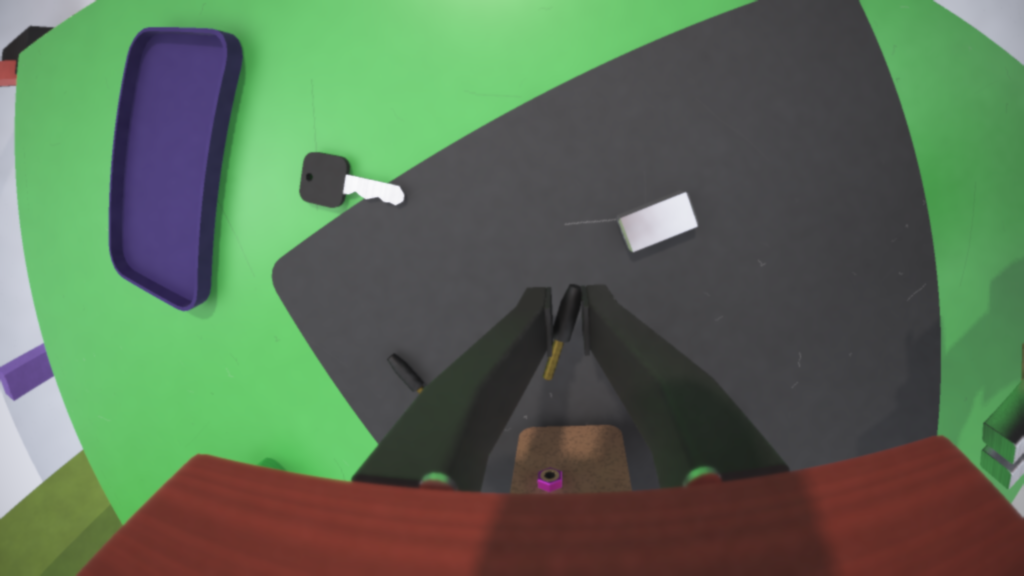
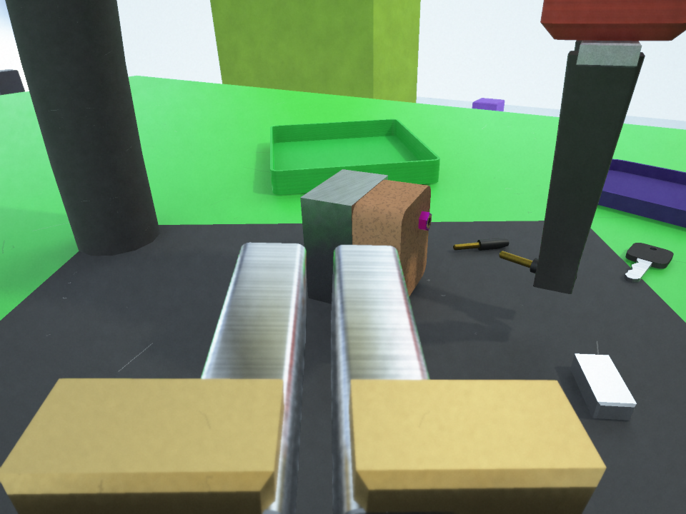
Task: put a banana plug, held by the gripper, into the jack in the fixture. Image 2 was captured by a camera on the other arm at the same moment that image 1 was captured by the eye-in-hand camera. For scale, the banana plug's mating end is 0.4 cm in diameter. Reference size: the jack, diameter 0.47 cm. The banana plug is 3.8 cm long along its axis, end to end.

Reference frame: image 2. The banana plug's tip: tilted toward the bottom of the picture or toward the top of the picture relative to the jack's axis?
up

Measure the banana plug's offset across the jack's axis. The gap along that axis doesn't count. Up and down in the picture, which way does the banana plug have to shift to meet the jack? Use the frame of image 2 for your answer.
Up

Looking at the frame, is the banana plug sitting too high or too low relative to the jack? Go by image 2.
Too low

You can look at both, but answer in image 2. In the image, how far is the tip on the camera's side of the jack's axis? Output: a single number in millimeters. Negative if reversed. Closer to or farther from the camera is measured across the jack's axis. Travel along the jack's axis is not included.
-5.3

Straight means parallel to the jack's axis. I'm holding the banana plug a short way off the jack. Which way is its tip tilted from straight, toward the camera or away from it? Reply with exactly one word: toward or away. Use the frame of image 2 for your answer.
away

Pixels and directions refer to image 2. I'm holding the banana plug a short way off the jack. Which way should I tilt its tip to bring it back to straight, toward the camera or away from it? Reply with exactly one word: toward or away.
toward
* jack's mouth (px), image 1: (549, 475)
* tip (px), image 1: (547, 378)
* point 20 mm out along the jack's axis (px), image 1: (548, 436)
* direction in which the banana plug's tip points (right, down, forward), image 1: [-0.24, 0.92, 0.32]
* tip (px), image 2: (500, 254)
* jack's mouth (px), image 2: (429, 221)
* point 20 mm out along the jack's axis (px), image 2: (465, 227)
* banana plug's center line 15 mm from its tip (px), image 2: (527, 263)
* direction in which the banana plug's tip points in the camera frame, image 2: [-0.73, -0.31, 0.61]
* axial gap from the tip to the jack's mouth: 39.3 mm
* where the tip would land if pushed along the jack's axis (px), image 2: (428, 240)
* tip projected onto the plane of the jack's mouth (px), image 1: (550, 457)
